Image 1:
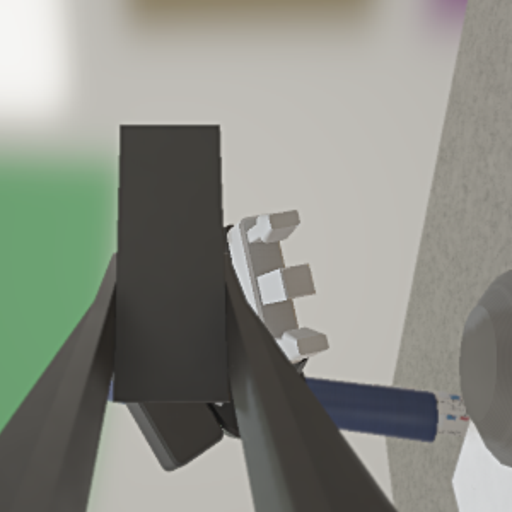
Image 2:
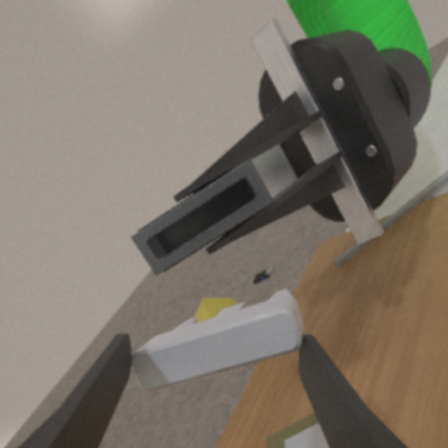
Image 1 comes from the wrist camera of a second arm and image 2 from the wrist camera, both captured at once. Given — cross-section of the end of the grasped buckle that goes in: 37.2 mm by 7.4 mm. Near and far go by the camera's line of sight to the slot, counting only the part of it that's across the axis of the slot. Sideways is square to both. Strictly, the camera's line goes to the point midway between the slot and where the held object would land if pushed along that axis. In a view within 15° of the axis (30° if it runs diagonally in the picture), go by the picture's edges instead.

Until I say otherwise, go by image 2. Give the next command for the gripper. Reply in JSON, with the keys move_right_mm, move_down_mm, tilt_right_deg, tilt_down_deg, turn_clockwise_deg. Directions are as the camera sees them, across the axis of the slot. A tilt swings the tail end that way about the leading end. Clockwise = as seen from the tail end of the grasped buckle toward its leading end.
{"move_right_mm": -12.0, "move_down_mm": -28.0, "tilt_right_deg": 10, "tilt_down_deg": 1, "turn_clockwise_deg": -12}

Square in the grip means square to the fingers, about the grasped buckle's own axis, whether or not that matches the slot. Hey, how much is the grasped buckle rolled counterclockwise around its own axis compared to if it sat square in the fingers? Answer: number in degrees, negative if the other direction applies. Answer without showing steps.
21

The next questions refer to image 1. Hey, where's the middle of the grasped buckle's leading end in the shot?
(298, 281)

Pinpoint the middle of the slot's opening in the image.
(170, 287)

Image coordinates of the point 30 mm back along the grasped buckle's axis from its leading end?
(262, 291)

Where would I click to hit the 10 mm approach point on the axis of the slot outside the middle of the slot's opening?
(169, 297)

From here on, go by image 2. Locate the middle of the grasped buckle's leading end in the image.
(238, 316)

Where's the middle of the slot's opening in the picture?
(201, 219)

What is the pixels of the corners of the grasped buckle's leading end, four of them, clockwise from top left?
(185, 320), (287, 288), (294, 311), (193, 342)

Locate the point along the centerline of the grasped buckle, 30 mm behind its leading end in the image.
(217, 344)

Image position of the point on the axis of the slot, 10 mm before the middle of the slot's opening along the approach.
(198, 221)

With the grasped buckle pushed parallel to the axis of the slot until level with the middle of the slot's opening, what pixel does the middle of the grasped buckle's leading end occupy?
(237, 306)

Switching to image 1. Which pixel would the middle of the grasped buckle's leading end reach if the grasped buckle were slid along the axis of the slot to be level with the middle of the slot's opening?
(313, 265)

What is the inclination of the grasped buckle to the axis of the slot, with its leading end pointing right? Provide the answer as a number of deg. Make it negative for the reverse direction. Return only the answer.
10

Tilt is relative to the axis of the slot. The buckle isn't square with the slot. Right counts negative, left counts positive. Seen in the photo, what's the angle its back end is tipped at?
10°

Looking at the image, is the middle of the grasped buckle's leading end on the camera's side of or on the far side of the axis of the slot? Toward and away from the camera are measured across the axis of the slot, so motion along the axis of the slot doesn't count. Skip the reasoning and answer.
far side

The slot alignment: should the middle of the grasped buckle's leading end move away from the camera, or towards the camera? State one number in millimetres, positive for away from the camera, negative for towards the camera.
-18.3
